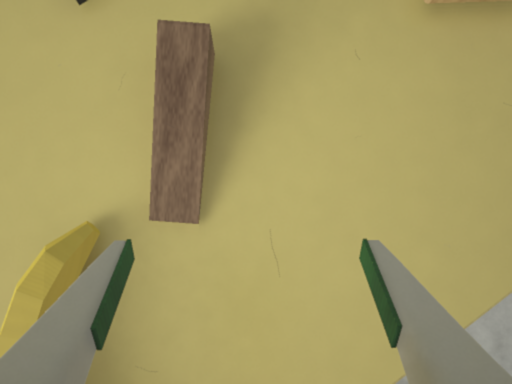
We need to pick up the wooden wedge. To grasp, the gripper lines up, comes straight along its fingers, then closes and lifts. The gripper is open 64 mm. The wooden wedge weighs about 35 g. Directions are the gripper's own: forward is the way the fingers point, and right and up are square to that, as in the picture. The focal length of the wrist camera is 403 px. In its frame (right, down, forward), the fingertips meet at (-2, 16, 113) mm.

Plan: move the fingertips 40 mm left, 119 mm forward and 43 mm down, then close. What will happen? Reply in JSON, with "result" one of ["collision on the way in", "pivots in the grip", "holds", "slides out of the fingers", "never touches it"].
{"result": "holds"}
